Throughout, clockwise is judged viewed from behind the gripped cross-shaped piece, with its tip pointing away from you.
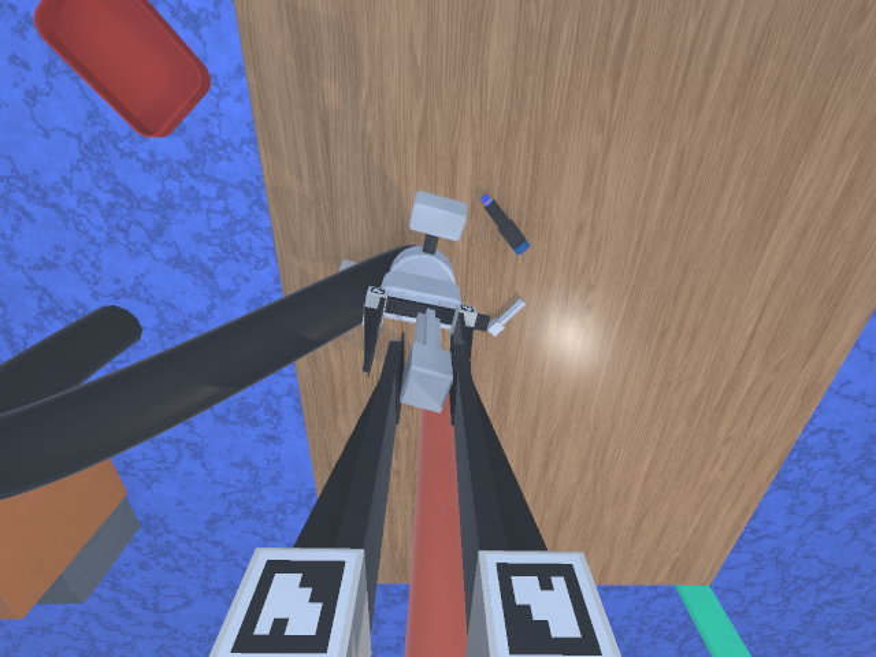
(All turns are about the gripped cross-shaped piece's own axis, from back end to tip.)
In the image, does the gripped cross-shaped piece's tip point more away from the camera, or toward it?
Away
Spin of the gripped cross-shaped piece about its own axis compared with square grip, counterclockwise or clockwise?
Clockwise
